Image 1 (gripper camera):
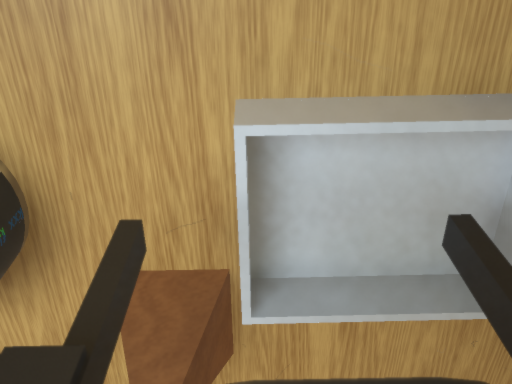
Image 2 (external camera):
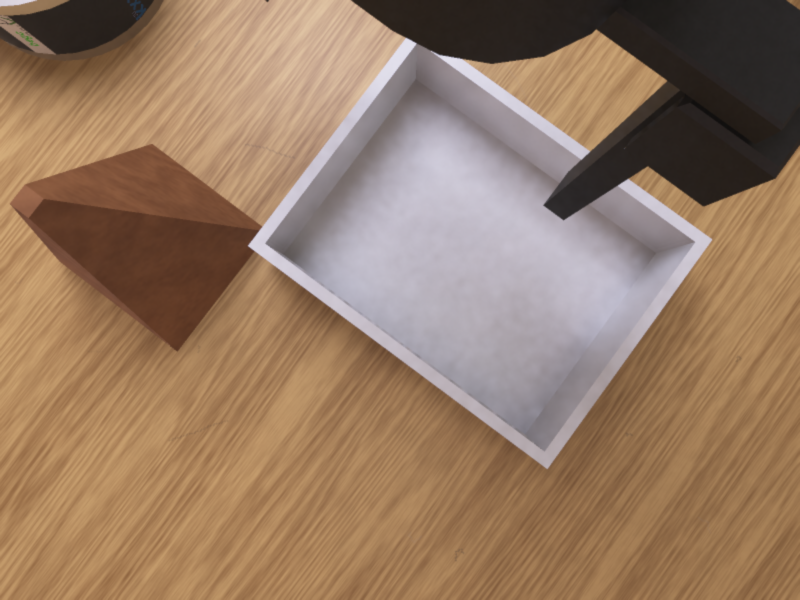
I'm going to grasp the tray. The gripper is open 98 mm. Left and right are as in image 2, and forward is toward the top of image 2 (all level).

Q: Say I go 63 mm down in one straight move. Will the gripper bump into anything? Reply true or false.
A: true
